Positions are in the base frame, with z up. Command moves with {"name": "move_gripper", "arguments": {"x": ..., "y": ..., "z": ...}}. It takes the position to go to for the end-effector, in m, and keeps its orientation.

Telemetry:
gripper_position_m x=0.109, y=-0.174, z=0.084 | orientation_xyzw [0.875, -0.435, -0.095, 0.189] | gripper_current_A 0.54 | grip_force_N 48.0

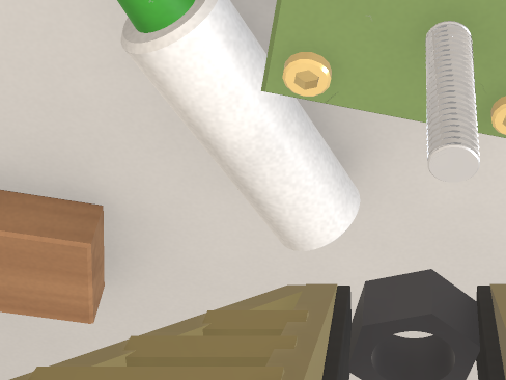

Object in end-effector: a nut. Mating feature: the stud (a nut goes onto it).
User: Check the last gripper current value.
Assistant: 0.54 A
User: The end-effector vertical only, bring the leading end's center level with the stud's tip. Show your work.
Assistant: Now at x=0.109, y=-0.174, z=0.084
Move by x=0.000, y=0.000, z=-0.026
x: 0.109 + 0.000 = 0.109
y: -0.174 + 0.000 = -0.174
z: 0.084 - 0.026 = 0.058
Answer: {"name": "move_gripper", "arguments": {"x": 0.109, "y": -0.174, "z": 0.058}}
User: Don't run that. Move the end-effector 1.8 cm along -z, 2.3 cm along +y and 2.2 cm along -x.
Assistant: {"name": "move_gripper", "arguments": {"x": 0.087, "y": -0.151, "z": 0.066}}
